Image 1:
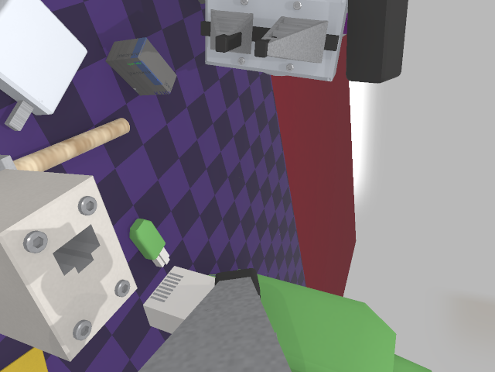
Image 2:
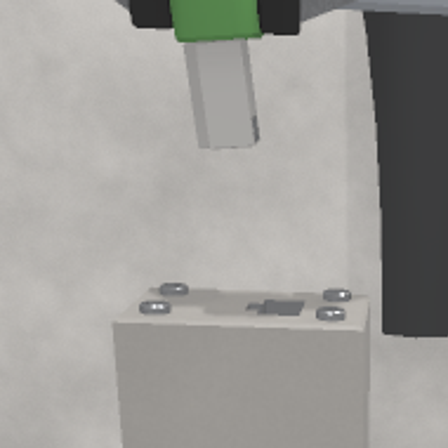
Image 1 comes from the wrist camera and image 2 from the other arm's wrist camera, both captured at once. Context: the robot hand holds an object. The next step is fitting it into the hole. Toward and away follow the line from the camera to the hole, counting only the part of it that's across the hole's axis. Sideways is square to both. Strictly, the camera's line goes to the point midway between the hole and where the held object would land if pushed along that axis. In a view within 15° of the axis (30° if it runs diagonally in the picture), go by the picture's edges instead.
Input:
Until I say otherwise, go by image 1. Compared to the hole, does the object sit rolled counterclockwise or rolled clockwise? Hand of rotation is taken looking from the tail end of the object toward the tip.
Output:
counterclockwise
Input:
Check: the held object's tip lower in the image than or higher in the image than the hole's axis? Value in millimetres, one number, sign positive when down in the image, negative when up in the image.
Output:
6
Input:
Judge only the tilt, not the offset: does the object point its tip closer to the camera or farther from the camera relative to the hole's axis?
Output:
closer
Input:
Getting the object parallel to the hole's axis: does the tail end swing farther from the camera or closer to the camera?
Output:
closer
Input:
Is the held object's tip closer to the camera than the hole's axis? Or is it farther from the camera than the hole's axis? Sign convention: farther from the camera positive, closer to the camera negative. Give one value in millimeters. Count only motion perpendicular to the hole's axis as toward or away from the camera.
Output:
4
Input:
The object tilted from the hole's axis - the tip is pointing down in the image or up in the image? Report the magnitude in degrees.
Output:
3.6° up
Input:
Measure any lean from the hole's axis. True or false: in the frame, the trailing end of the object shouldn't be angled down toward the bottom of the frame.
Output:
True
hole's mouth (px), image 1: (78, 249)
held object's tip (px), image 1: (161, 294)
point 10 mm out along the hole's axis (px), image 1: (108, 255)
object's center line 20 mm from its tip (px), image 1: (244, 321)
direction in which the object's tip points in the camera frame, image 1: [-0.92, -0.16, 0.37]
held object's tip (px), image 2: (236, 145)
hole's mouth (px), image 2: (281, 307)
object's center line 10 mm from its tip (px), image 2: (226, 76)
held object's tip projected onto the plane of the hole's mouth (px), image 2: (242, 303)
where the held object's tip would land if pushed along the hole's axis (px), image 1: (82, 274)
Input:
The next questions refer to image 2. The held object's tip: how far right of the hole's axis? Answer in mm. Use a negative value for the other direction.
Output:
-6
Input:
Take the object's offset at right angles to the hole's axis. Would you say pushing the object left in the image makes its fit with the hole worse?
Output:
Yes
